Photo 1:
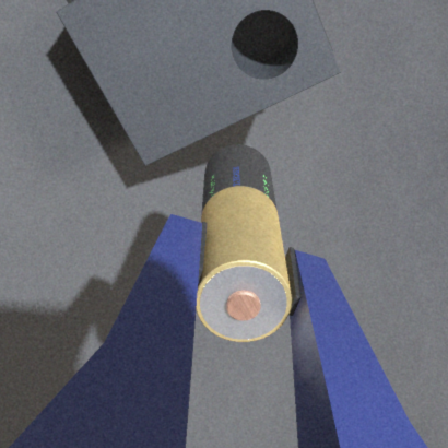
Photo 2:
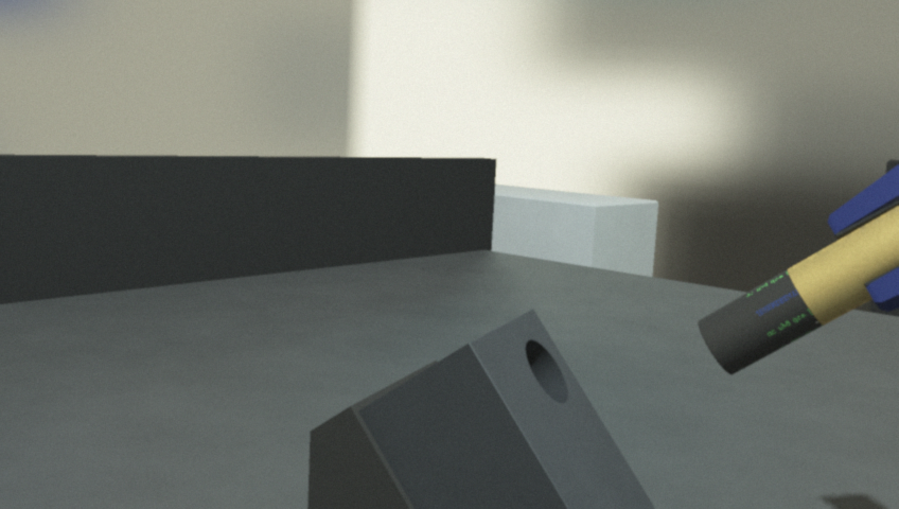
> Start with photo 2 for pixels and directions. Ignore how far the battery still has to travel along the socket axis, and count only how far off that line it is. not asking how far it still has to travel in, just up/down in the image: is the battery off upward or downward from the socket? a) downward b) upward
a
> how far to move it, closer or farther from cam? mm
closer, 22.1 mm
